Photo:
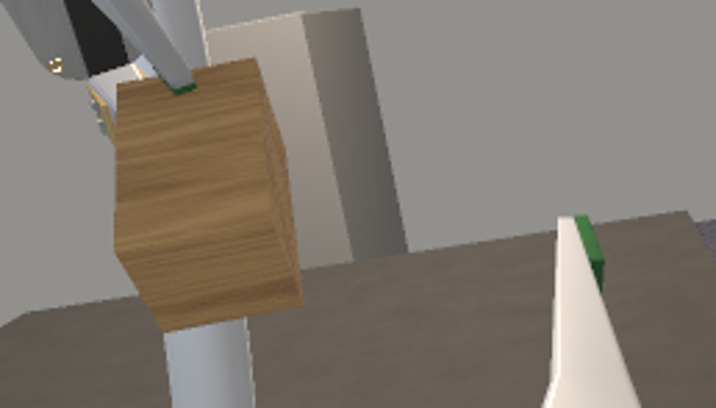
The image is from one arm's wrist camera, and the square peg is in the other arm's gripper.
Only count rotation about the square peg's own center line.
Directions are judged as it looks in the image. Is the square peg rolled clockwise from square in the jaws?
No
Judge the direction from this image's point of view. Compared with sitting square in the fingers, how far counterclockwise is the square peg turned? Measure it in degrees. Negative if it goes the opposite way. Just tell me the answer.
4
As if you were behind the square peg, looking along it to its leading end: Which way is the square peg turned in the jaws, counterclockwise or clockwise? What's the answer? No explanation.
Clockwise
